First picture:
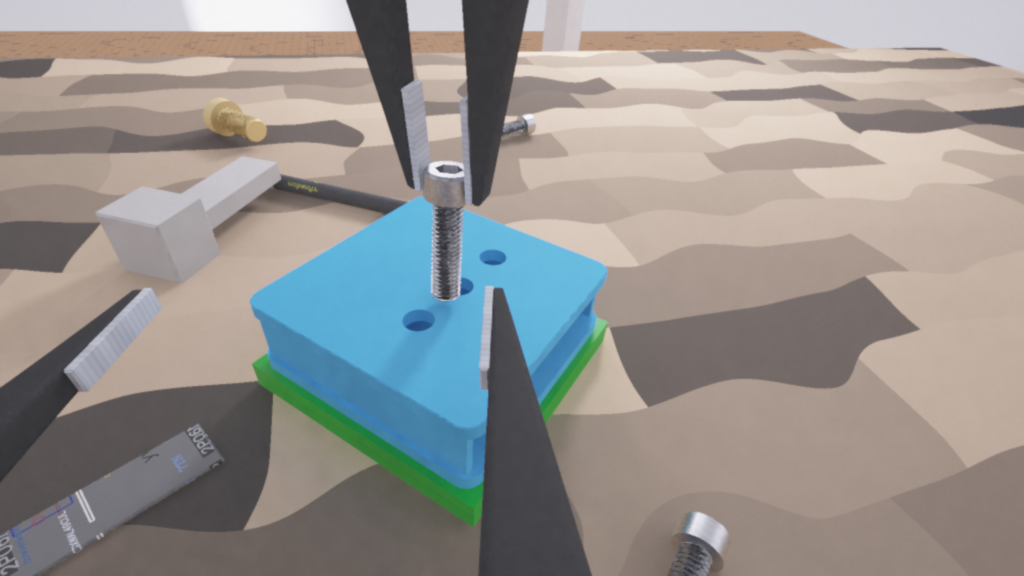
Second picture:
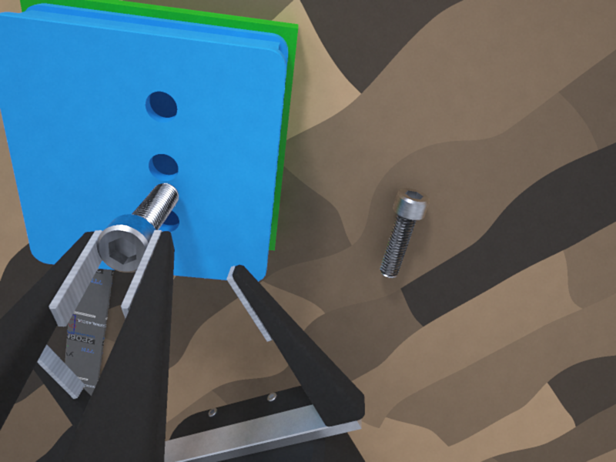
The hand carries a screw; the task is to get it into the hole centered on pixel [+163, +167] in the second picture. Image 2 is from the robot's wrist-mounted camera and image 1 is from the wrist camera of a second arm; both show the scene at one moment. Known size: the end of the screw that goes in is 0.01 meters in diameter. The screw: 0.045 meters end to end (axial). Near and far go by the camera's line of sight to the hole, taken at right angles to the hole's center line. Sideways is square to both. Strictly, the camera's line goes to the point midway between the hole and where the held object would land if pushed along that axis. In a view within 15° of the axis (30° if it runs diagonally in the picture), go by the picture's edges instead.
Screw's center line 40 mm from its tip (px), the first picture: (448, 186)
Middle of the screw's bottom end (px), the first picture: (445, 294)
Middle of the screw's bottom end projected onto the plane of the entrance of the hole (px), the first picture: (445, 301)
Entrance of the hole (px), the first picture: (458, 286)
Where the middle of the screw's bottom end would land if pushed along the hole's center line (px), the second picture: (168, 191)

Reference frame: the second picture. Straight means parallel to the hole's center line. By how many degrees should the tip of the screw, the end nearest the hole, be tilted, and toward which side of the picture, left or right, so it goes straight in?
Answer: 4° to the left

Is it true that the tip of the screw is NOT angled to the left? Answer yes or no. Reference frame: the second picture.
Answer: yes
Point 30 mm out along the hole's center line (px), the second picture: (139, 206)
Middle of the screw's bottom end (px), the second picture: (166, 195)
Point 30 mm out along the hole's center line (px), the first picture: (458, 215)
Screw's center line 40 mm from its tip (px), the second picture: (129, 242)

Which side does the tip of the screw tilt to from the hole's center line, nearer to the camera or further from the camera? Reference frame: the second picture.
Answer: Further
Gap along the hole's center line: 0.3 cm
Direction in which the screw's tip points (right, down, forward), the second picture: [0.00, -0.42, 0.91]

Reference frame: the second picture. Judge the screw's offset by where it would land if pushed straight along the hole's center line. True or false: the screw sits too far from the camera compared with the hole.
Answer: True

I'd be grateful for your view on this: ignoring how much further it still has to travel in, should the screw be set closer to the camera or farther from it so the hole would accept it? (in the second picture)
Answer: closer

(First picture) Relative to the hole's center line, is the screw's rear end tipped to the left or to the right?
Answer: Right

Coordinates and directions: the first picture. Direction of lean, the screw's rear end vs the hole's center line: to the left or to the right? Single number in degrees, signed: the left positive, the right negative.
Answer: -2

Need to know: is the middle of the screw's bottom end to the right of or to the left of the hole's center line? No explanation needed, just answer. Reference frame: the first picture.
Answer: Left
